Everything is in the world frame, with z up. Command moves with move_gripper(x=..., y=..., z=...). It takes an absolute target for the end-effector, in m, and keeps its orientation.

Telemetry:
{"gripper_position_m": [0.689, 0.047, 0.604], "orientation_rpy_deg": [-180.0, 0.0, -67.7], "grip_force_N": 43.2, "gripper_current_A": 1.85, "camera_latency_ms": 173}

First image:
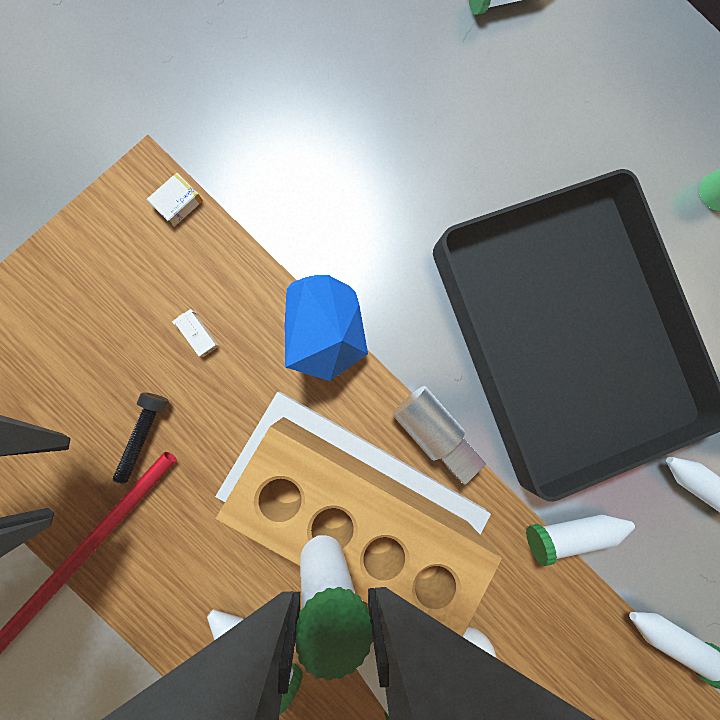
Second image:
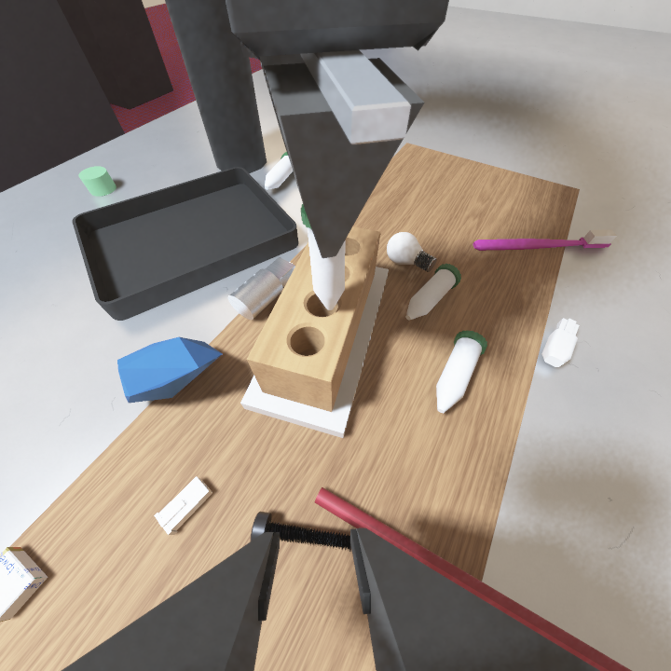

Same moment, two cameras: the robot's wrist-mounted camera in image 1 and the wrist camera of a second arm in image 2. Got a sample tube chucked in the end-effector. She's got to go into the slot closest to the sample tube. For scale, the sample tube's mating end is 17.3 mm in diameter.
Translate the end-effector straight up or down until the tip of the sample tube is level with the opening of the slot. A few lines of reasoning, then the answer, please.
Now at [0.689, 0.047, 0.604]
Move by [0.000, 0.000, -0.001]
x: 0.689 + 0.000 = 0.689
y: 0.047 + 0.000 = 0.047
z: 0.604 - 0.001 = 0.603
So: move_gripper(x=0.689, y=0.047, z=0.603)
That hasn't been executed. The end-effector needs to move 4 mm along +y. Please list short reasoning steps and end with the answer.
Now at [0.689, 0.047, 0.604]
Move by [0.000, 0.004, 0.000]
x: 0.689 + 0.000 = 0.689
y: 0.047 + 0.004 = 0.051
z: 0.604 + 0.000 = 0.604
So: move_gripper(x=0.689, y=0.051, z=0.604)
